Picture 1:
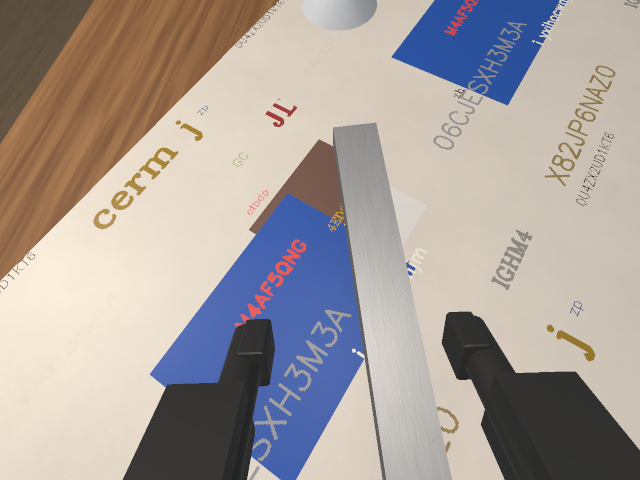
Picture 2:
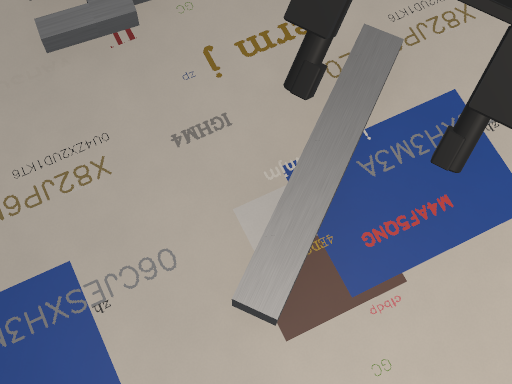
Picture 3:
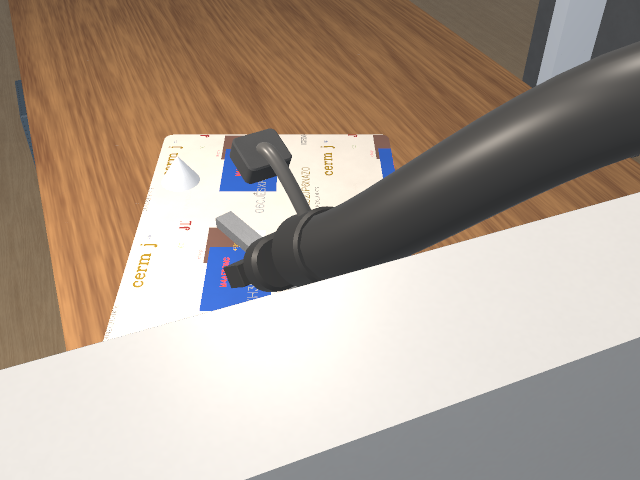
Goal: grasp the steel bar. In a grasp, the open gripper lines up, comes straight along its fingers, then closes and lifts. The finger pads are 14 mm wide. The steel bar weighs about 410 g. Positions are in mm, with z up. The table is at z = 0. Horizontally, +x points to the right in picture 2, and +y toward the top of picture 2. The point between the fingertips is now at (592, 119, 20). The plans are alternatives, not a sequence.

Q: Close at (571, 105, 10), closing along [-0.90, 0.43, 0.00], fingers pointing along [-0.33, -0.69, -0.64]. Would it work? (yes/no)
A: yes

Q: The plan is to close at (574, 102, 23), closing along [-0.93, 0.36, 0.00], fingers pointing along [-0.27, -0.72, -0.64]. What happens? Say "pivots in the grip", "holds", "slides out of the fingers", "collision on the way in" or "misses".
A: misses

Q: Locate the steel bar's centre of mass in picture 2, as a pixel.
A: (322, 164)

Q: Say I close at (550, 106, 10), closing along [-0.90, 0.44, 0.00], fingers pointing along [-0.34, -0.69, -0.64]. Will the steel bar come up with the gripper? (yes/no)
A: yes

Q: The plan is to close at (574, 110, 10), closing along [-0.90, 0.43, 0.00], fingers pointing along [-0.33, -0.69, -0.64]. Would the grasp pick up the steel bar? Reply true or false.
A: true

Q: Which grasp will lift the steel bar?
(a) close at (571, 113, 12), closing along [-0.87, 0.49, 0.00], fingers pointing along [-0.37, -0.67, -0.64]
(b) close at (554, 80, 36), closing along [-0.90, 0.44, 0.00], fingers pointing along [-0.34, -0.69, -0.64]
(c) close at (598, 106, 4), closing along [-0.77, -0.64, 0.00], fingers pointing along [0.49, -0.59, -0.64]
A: (a)

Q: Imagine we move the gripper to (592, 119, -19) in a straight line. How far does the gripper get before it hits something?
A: About 15 mm

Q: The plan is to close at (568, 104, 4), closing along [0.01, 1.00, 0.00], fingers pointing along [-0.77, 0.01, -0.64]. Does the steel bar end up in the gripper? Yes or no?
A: No

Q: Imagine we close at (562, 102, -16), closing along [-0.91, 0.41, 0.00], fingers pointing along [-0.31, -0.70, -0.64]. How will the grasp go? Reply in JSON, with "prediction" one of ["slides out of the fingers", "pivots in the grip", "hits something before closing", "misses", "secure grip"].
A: {"prediction": "hits something before closing"}
